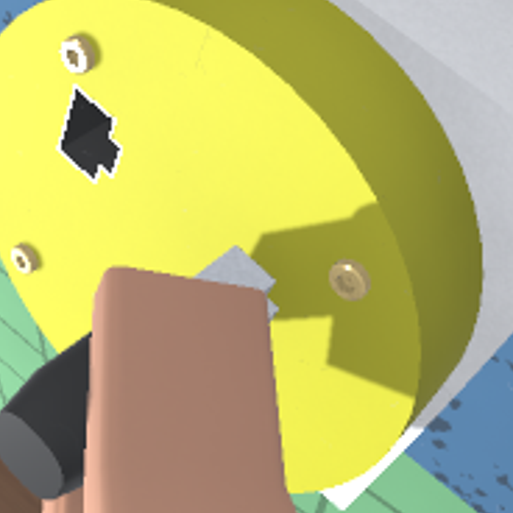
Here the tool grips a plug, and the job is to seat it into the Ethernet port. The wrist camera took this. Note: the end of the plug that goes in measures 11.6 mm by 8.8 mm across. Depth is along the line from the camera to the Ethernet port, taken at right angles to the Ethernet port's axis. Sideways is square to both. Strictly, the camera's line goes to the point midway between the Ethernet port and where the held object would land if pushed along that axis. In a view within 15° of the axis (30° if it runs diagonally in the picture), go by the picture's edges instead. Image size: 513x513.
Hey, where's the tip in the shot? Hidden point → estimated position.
(240,288)

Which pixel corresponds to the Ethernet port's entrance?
(85,135)

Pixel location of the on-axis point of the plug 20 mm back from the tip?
(130,376)

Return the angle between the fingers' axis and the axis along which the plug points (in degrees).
43°

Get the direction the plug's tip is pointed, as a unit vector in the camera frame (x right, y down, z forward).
[0.66, -0.37, 0.65]

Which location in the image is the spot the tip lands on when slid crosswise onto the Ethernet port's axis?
(75,141)

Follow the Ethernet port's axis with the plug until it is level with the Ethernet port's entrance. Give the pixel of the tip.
(250,280)

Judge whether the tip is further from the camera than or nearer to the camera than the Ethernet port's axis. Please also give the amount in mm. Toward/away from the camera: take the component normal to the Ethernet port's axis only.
Nearer, 10 mm

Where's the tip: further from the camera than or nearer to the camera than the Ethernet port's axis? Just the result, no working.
Nearer

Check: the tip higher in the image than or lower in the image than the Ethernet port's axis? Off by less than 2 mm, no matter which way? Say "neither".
Lower

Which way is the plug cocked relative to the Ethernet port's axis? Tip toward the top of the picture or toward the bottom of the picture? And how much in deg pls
Down, 1°

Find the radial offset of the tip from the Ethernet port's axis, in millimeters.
29 mm
